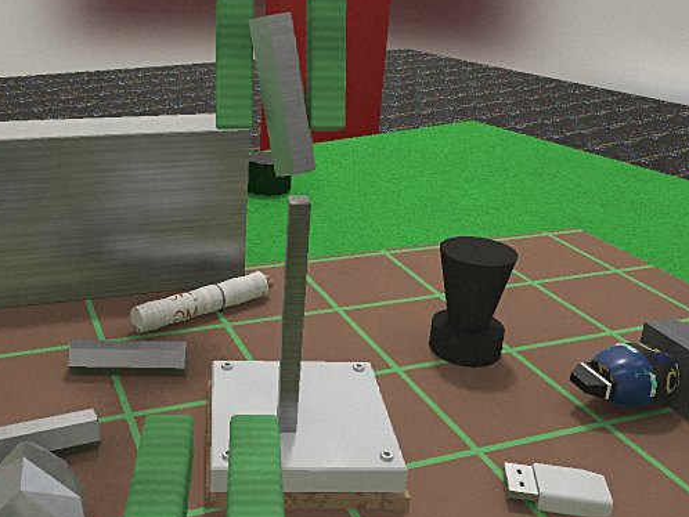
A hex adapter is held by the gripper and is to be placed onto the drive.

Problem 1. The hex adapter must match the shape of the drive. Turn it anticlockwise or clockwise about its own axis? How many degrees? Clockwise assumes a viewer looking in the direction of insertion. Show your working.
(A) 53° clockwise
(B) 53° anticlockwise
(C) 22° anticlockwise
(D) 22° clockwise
Across its lower end, its midline runs from [277, 176] to [315, 167]
Matched to the drive, that would run from [274, 175] to [317, 167]
So it's rolled about 22° anticlockwise
Answer: D

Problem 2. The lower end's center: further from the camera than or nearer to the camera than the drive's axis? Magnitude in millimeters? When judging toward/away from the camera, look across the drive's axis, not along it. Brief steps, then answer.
Lower end at [296, 171], drive at [299, 198]
Gap along the axis ≈ 7.6 mm
Pushed straight on, it lands at [294, 196]
Its miss has a component of 1.8 px further from the camera
Scale that way ≈ 1.08 px/mm
Offset = 1.8 / 1.08 = 1.7 mm
Answer: further, 1.7 mm

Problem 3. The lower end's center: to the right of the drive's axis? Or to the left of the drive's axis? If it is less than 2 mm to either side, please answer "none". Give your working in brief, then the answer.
Lower end at [296, 171], drive at [299, 198]
Gap along the axis ≈ 7.6 mm
Pushed straight on, it lands at [294, 196]
Its miss has a component of 5.0 px to the left
Scale that way ≈ 3.37 px/mm
Offset = 5.0 / 3.37 = 1.5 mm
Answer: none

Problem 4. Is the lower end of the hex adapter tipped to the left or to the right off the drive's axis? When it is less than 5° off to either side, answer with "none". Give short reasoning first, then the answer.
Lower end at [296, 171]
30 mm back along its center line: [279, 70]
If it were straight, that would be at [302, 70]
The difference has a component of 23.2 px to the left
At about 3.51 px/mm, that's 23.2 / 3.51 = 6.6 mm
Its top leans asin(6.6 / 30) = 13° that way, so its lower end points to the right
Answer: right

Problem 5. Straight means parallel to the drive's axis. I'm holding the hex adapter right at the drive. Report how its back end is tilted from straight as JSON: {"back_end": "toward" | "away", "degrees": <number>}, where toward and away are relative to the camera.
{"back_end": "away", "degrees": 8}

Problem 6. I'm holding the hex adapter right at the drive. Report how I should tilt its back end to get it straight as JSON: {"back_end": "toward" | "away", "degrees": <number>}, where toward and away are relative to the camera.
{"back_end": "toward", "degrees": 8}
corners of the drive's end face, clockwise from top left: [290, 195], [307, 195], [309, 201], [291, 201]
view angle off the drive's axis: 71°
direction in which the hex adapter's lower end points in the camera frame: [0.18, 0.97, 0.18]
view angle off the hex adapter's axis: 81°
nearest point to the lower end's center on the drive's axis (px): [301, 173]
